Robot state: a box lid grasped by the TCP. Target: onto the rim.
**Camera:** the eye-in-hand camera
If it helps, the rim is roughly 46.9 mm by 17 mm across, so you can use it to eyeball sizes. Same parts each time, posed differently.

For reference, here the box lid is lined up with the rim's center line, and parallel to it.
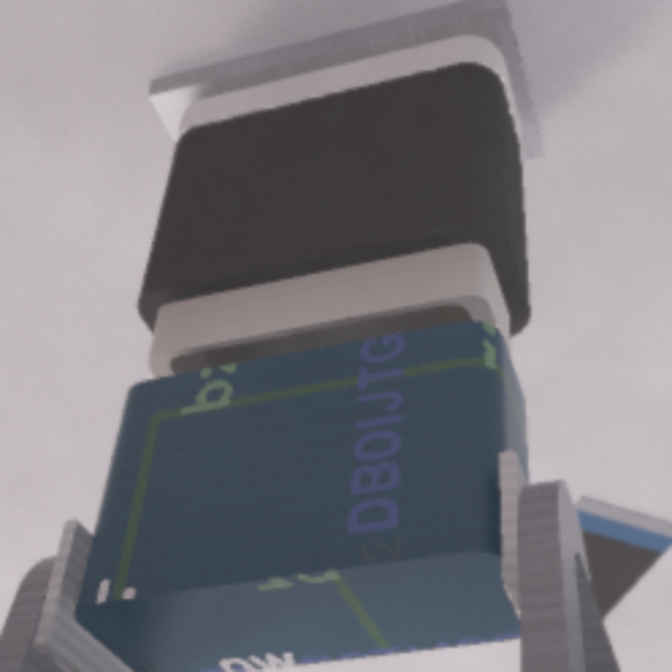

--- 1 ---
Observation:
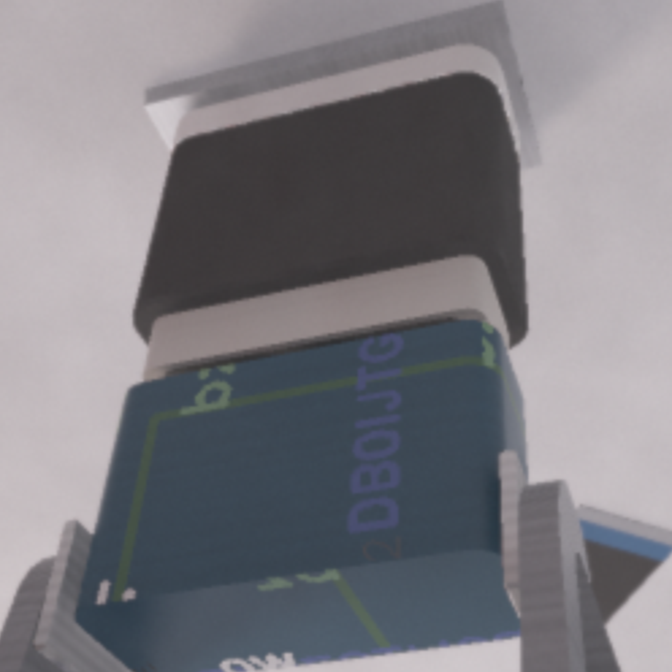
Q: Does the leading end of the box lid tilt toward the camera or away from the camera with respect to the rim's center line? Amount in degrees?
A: 0.2 deg away
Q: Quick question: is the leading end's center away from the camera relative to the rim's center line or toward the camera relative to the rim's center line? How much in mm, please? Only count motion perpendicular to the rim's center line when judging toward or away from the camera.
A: 0.0 mm
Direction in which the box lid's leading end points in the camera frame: [0.00, -0.79, 0.61]

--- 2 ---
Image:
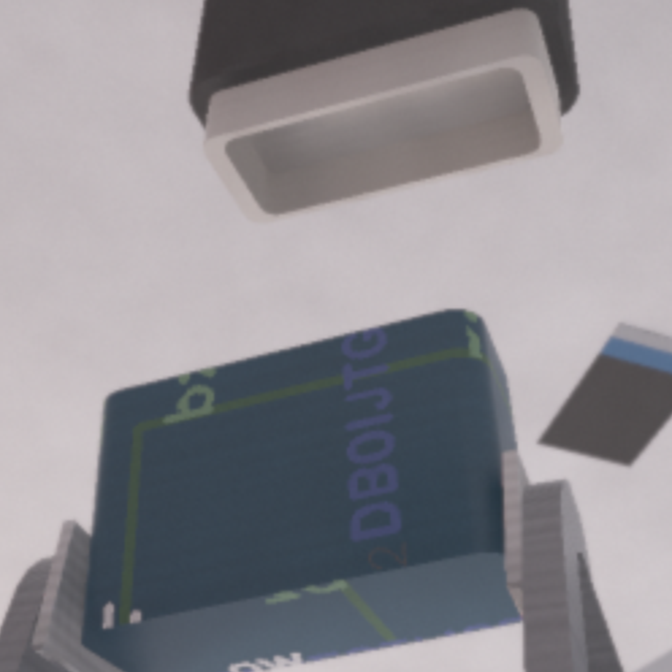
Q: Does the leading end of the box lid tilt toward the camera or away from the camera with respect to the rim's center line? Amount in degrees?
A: 0.3 deg toward
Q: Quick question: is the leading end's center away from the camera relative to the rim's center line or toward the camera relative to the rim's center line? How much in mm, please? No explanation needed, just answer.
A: 13.9 mm away
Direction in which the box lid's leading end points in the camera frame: [-0.09, -0.84, 0.53]
